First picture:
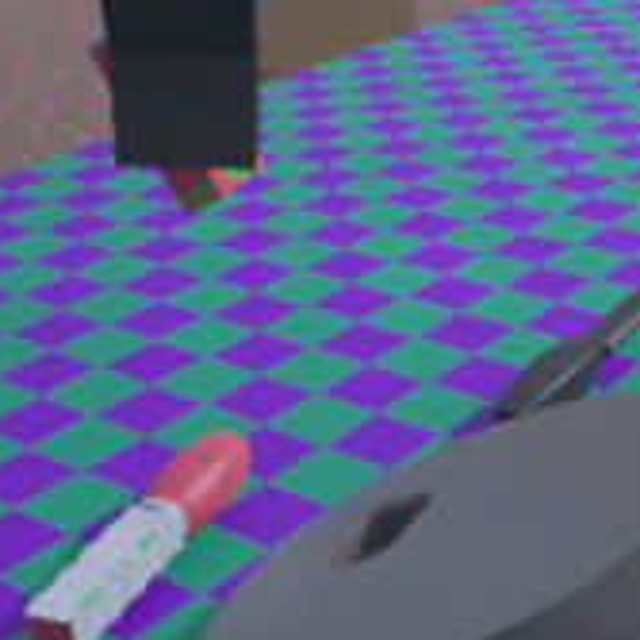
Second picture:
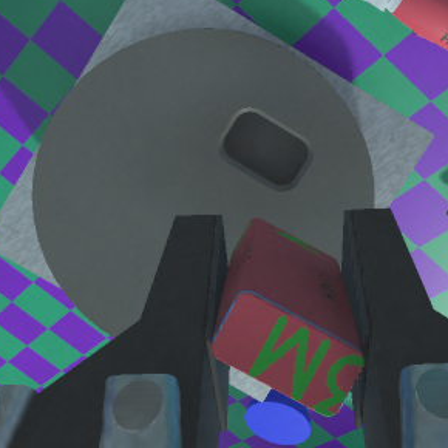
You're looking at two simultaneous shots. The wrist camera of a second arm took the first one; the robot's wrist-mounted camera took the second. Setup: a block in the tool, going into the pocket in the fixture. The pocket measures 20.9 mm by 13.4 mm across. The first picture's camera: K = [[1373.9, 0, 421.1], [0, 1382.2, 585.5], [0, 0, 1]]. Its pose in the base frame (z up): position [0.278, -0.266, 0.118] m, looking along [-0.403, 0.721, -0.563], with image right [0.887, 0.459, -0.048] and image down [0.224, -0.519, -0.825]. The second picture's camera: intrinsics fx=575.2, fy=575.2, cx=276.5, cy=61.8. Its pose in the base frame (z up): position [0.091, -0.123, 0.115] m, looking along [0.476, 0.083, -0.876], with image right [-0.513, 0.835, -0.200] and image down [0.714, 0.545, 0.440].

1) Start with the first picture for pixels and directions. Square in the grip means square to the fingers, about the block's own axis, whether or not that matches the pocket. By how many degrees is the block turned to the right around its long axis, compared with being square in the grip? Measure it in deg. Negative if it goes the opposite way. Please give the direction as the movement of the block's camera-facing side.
-31
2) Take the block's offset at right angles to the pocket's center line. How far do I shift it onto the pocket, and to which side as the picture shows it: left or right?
3 mm to the left
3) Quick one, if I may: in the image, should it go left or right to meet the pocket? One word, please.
left
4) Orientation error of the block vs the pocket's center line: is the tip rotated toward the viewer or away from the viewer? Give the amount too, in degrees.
away, 1°
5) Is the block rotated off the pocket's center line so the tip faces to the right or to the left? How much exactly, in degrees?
right, 4°
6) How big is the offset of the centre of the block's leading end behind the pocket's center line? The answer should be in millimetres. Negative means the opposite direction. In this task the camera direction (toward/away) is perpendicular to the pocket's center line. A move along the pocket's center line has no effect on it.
2
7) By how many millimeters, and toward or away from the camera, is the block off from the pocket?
2 mm away from the camera.
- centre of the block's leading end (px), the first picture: (226, 190)
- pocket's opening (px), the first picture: (375, 530)
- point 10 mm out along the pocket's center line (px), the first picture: (348, 477)
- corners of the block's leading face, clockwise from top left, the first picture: (183, 218), (231, 183), (269, 163), (221, 198)
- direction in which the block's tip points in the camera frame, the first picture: [0.47, 0.80, 0.37]
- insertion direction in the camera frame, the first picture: [0.42, 0.84, 0.35]
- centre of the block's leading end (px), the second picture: (285, 260)
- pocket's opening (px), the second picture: (265, 149)
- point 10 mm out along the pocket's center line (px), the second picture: (266, 160)
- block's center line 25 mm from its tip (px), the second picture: (287, 347)
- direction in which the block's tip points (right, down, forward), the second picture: [0.00, -0.03, 1.00]
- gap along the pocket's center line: 58 mm
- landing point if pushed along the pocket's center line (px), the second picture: (276, 161)
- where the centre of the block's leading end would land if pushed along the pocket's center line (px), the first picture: (391, 517)
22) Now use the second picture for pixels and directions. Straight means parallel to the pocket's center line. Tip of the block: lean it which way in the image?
Left
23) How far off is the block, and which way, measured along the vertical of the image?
3 mm toward the bottom
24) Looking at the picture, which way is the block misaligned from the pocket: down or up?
Down
